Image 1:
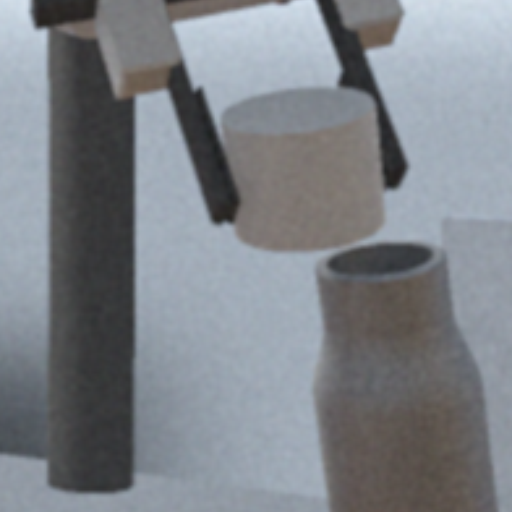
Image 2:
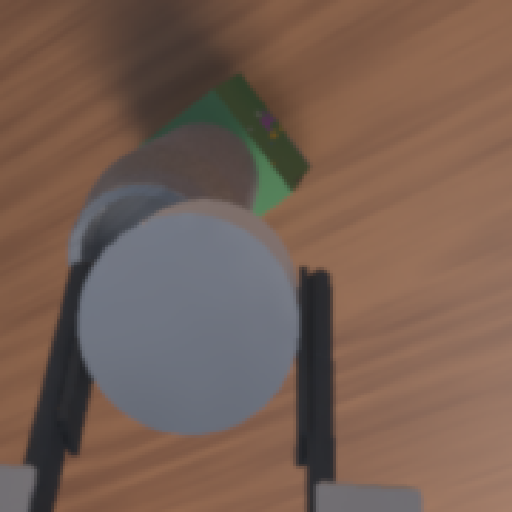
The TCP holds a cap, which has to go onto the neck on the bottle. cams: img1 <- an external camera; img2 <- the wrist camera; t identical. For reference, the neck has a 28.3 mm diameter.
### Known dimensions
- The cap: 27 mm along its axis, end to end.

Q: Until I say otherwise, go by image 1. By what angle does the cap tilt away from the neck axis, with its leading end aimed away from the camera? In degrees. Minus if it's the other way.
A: +4

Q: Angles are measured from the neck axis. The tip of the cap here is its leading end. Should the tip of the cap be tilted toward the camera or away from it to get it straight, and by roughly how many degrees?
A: Toward the camera, 4°

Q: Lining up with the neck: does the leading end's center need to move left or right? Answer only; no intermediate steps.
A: right

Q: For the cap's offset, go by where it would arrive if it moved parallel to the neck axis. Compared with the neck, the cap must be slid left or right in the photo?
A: Right
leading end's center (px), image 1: x=309, y=225
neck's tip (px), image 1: x=379, y=258
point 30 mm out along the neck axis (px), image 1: x=362, y=126
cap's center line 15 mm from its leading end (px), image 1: x=302, y=161
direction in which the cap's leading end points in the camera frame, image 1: [0.16, 0.95, 0.26]
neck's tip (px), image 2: x=140, y=255
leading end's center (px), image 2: x=205, y=291
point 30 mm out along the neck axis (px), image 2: x=107, y=296
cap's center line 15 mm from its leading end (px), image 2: x=196, y=308
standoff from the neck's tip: 9 mm
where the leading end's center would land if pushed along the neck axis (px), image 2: x=210, y=278
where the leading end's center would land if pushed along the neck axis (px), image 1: x=315, y=266

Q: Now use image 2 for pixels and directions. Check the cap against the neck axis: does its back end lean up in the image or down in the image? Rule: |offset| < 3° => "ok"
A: up

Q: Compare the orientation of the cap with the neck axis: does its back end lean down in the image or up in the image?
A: up
